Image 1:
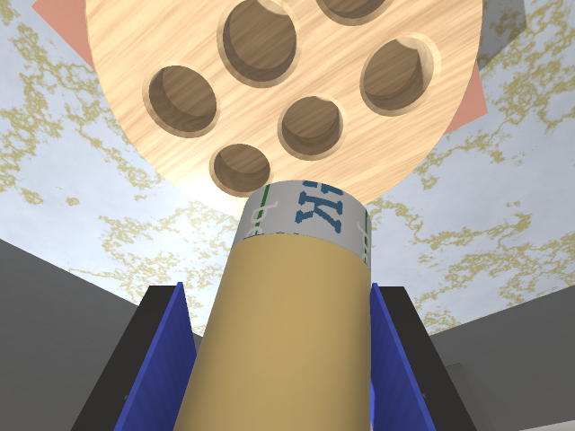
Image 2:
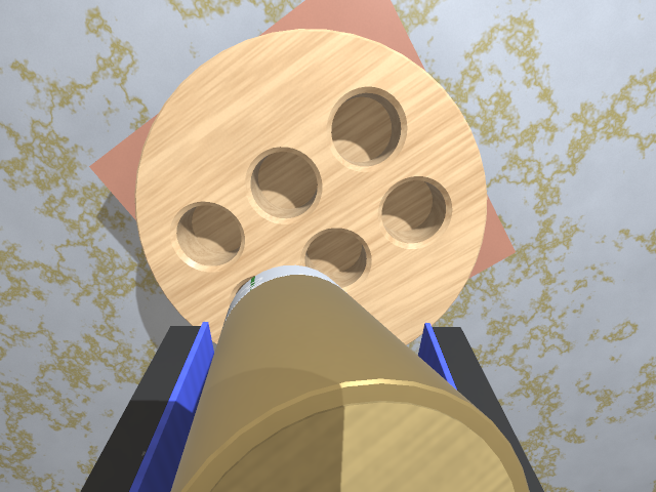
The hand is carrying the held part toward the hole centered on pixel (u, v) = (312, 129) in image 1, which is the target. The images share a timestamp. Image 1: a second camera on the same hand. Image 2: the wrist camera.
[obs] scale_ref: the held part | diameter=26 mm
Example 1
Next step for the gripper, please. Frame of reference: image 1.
Swing the held part's back end 13 degrees right and 12 degrees to the near side, pivoting on its leading end. Shift the held part 5.6 mm right and 17.0 mm to the far side. Then push it straight in.
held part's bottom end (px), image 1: (306, 222)
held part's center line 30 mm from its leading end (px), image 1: (280, 385)
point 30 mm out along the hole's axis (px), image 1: (319, 164)
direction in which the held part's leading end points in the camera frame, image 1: [0.16, -0.80, 0.58]
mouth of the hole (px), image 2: (283, 187)
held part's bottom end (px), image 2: (290, 327)
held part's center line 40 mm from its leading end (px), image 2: (330, 466)
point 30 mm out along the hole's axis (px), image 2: (274, 202)
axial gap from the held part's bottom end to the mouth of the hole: 80.0 mm
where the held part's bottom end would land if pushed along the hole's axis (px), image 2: (305, 223)
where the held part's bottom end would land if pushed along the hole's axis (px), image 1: (294, 93)

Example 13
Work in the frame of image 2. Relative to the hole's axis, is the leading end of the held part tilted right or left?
left

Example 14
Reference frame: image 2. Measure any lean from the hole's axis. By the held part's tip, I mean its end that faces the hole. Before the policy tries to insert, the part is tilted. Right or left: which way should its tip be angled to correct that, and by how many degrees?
Right, 10 degrees
